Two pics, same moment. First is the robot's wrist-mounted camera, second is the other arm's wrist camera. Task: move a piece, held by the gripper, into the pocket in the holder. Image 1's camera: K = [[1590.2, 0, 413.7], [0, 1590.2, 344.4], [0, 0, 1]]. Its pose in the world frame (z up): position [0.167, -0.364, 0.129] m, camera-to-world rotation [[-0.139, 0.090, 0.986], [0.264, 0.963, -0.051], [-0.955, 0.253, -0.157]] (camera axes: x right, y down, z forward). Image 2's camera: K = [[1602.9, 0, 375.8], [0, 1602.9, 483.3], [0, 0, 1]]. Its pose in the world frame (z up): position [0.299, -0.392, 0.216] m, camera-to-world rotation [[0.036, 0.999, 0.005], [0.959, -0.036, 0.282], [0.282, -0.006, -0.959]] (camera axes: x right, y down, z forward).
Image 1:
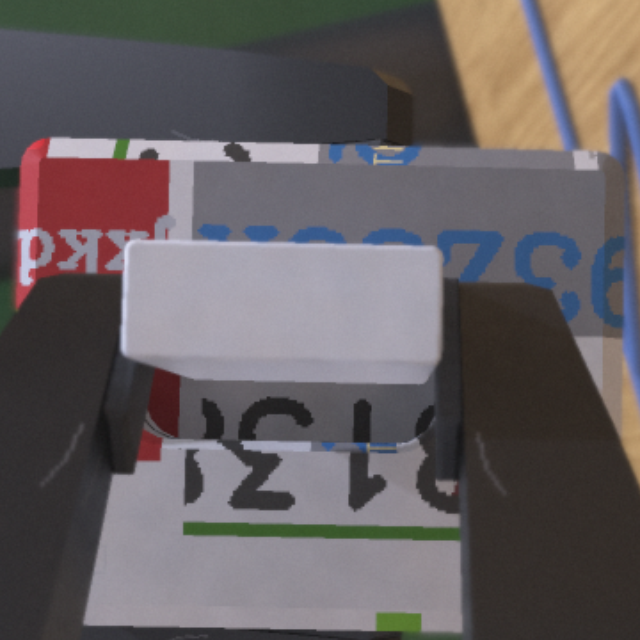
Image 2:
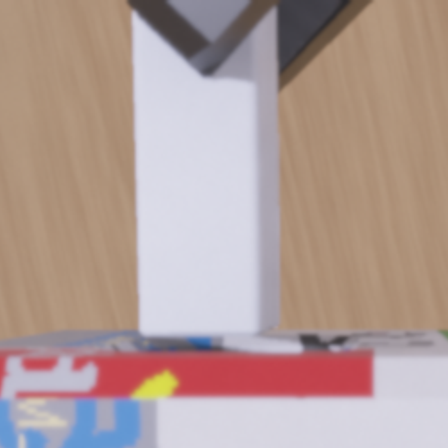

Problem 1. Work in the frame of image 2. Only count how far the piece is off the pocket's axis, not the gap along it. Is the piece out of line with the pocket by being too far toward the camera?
No

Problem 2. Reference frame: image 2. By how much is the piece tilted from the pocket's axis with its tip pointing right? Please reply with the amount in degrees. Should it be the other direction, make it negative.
0.3
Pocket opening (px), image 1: (284, 358)
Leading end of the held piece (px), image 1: (309, 337)
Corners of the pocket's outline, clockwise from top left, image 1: (129, 271), (443, 278), (440, 444), (123, 438)
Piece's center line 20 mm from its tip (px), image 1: (293, 316)
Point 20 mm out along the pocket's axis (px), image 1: (264, 343)
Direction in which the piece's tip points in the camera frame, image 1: [-0.02, 0.06, 1.00]
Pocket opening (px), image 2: (240, 342)
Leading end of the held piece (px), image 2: (216, 330)
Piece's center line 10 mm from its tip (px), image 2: (213, 167)
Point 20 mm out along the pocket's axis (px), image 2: (236, 6)
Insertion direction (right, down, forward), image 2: [0.00, 0.99, 0.13]
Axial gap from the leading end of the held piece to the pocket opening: 0.0006 m
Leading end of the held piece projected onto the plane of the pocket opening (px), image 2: (216, 340)
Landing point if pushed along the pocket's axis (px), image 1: (309, 337)
